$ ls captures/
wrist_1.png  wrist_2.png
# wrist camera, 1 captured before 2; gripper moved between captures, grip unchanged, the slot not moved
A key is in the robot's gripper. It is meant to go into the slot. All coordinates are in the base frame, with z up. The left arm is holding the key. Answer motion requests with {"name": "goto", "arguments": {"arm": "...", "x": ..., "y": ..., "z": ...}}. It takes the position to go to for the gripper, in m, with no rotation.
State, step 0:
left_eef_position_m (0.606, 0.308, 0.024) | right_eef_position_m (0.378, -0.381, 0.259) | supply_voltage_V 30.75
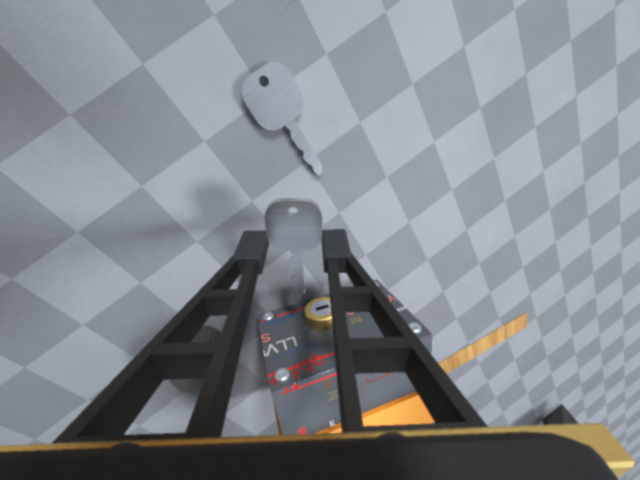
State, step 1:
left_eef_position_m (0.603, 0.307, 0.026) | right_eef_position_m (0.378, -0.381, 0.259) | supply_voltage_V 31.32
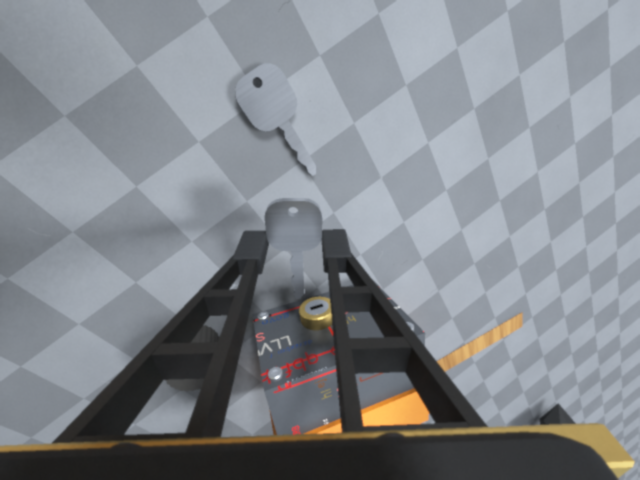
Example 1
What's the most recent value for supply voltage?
31.32 V

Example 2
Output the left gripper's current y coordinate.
0.307
